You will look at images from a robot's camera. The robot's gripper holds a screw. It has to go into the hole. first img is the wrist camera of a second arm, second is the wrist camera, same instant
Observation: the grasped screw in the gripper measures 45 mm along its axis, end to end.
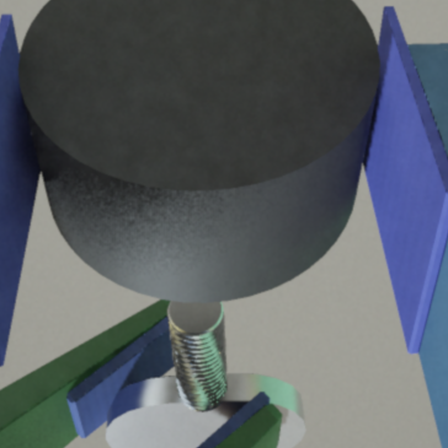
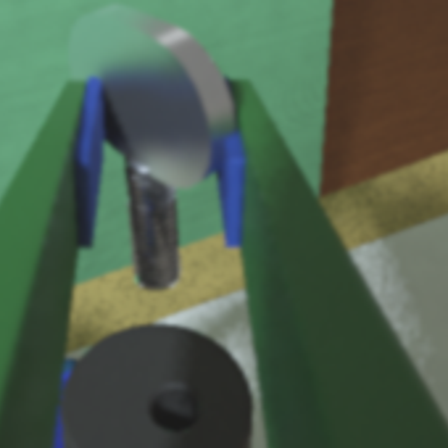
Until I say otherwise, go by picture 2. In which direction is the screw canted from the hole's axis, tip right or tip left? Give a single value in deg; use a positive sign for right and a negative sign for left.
+2.8
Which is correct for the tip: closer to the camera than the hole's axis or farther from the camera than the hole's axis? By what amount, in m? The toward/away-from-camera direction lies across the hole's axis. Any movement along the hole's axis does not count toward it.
farther, 0.0005 m
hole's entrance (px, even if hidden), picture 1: x=168, y=164
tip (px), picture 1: x=195, y=309
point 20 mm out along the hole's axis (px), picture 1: x=175, y=261
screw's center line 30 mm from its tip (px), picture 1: x=204, y=410
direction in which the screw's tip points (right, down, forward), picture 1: [-0.03, -0.71, -0.70]
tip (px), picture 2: x=157, y=274
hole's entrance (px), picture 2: x=175, y=406
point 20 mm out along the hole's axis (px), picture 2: x=176, y=319
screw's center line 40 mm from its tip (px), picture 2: x=142, y=54
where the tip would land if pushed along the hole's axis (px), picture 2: x=158, y=403
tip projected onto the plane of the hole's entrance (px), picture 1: x=190, y=177
